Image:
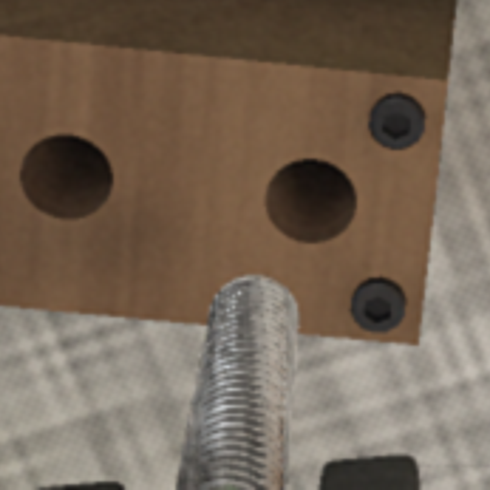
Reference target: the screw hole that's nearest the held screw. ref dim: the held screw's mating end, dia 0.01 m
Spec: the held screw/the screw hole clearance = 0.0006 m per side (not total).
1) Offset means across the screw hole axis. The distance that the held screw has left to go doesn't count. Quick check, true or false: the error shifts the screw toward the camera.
False

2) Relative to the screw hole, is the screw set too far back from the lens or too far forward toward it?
Too far back from the lens, 3 mm.

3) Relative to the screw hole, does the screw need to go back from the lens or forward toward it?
Forward toward the lens, 3 mm.

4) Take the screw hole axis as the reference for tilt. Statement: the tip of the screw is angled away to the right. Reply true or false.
false

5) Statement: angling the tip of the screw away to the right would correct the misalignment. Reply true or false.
true

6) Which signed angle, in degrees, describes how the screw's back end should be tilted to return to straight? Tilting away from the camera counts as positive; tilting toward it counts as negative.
+6°

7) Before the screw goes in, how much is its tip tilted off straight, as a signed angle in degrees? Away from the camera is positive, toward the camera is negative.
+6°

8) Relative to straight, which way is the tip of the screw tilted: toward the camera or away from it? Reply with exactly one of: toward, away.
away

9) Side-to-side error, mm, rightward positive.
-3 mm
